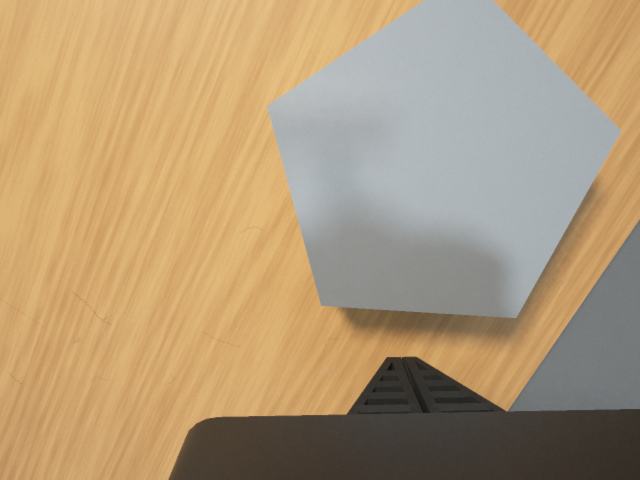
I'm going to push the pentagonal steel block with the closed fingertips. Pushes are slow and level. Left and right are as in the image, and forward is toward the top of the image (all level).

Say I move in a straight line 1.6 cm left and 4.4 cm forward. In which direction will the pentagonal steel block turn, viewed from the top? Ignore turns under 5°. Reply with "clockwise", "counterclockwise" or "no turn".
clockwise
